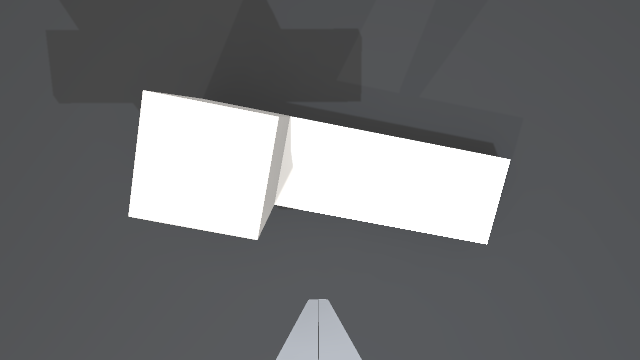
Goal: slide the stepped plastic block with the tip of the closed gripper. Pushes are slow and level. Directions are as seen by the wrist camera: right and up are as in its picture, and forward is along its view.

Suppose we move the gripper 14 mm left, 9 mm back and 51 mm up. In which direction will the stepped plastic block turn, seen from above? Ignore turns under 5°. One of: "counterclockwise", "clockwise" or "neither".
neither
